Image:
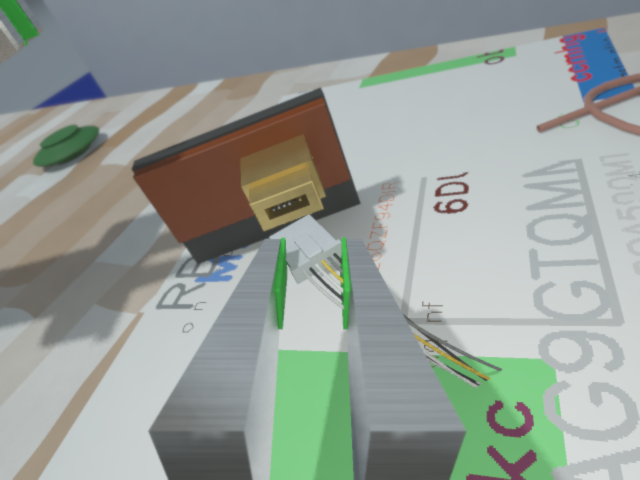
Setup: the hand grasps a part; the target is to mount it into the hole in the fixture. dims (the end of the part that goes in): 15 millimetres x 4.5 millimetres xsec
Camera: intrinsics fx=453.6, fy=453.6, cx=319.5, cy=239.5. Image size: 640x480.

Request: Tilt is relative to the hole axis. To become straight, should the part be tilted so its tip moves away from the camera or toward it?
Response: It should be tilted so its tip moves toward the camera.

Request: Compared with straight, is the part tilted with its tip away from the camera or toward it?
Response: It's tilted with its tip away from the camera.

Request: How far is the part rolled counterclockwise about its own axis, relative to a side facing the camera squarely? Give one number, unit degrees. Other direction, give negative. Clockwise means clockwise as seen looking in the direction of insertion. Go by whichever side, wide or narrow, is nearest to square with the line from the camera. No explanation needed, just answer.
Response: -12

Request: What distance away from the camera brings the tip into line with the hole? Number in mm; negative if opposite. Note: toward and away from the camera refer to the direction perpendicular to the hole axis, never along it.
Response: 0.1

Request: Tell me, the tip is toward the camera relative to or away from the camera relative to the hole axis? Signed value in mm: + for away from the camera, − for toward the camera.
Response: -0.1

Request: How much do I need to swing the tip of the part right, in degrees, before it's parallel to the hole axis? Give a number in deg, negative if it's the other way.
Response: 15

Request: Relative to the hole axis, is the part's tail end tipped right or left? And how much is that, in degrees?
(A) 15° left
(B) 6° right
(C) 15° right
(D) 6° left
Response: C

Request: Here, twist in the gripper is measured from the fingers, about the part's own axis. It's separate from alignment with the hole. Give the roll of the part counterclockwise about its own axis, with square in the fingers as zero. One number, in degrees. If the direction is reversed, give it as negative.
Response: 22
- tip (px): (291, 230)
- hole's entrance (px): (287, 207)
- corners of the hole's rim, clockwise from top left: (264, 209), (305, 193), (310, 205), (269, 220)
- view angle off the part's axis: 31°
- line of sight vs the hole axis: 33°
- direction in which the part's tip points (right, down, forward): [-0.38, -0.41, 0.83]
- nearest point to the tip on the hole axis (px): (291, 230)
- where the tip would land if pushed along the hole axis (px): (287, 207)
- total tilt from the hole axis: 17°
